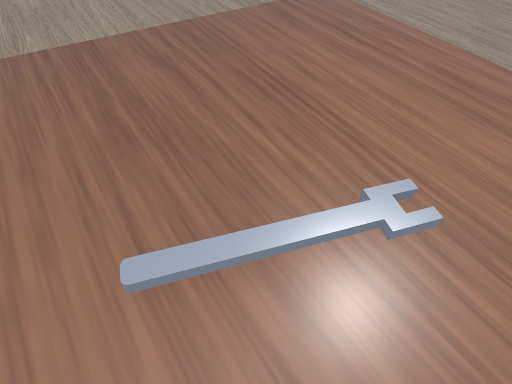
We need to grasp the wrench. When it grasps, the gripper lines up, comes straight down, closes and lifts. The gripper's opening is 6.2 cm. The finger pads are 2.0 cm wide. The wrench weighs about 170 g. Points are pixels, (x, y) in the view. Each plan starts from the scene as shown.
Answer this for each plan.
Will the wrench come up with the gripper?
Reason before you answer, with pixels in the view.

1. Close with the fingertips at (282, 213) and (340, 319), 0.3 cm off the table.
Way in: clear.
The fingers overlap it by 0.6 cm from their tips.
Width at the pads: 1.4 cm
Once gripped, the pads press on it head-on.
Weight: about 170 g
Center of mass: (302, 231), 0.5 cm horizontally from the middle of where it's gripped
The pads can hold that.
Answer: Yes.

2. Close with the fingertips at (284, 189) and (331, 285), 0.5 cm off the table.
Way in: clear.
The fingers overlap it by 0.3 cm from their tips.
Width at the pads: 1.3 cm
Once gripped, the pads press on it head-on.
Weight: about 170 g
Center of mass: (302, 231), 0.1 cm horizontally from the middle of where it's gripped
The pads can hold that.
Answer: Yes.

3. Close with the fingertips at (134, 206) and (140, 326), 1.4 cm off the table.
Way in: clear.
Between the pads: nothing. They close 0.6 cm short of it.
Answer: No.

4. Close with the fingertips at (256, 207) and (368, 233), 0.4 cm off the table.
Way in: a finger hits the wrench at (374, 217).
Answer: No.

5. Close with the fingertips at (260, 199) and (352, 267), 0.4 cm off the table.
Way in: clear.
The fingers overlap it by 0.4 cm from their tips.
Width at the pads: 2.6 cm
Once gripped, the pads press on it head-on.
Weight: about 170 g
Center of mass: (302, 231), 0.1 cm horizontally from the middle of where it's gripped
The pads can hold that.
Answer: Yes.

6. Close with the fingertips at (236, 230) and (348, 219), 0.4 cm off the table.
Way in: a finger hits the wrench at (237, 240).
Answer: No.
